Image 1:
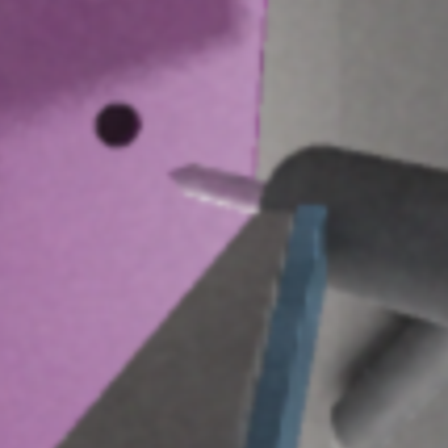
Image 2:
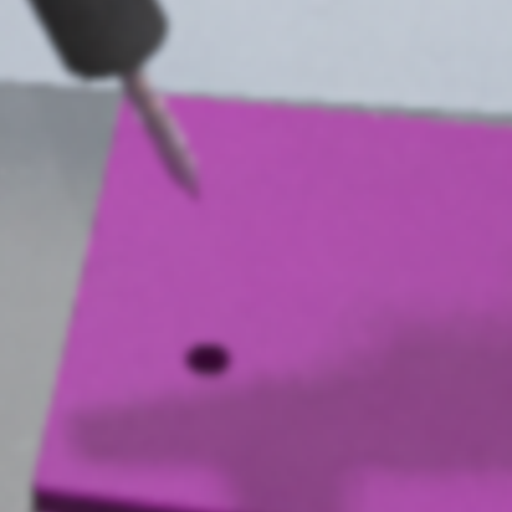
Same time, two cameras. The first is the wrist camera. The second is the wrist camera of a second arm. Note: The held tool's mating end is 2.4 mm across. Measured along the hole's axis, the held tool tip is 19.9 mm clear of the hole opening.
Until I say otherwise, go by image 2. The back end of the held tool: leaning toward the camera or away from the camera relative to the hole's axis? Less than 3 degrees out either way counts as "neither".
neither

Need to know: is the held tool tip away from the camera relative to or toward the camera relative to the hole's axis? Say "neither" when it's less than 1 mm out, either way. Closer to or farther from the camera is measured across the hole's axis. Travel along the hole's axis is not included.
Away

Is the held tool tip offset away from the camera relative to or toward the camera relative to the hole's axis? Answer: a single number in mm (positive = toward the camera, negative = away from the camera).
-1
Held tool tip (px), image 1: (169, 173)
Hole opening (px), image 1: (117, 125)
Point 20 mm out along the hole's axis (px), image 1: (148, 159)
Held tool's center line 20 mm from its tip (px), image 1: (313, 211)
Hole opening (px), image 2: (208, 359)
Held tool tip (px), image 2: (197, 199)
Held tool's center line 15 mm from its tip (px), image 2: (136, 83)
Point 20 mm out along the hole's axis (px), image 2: (217, 210)
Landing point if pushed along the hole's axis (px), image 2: (190, 347)
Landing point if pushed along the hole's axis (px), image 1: (137, 138)
